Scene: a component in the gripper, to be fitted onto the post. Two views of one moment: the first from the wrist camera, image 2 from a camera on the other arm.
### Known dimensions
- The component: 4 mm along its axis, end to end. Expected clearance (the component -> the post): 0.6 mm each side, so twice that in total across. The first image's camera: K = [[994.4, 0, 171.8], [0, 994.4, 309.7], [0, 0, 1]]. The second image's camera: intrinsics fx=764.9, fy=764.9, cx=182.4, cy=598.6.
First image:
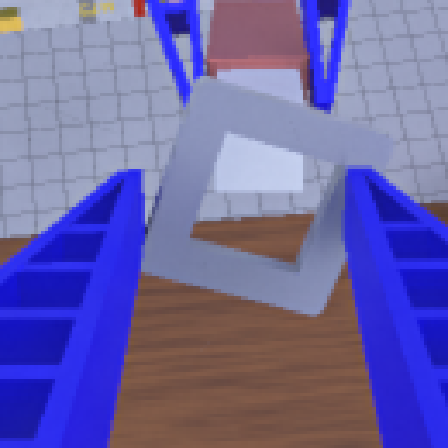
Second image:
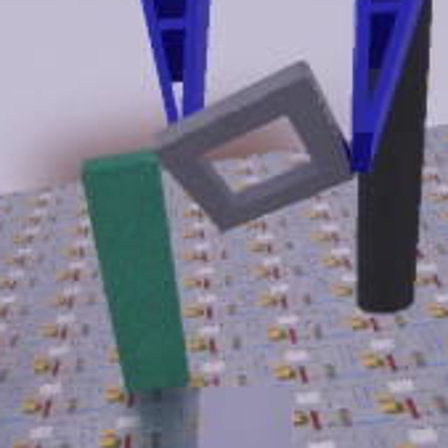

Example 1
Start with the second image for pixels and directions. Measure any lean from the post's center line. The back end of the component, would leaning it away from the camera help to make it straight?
No
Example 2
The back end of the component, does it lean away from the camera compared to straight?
Yes
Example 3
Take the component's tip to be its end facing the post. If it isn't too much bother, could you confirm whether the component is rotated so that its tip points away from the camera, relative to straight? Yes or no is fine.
No
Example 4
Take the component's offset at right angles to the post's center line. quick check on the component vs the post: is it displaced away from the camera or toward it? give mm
toward the camera, 9.0 mm
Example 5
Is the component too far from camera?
No
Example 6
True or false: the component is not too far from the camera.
True
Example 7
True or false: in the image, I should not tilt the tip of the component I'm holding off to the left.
False
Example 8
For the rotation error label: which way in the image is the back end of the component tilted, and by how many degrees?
Left, 8.4°
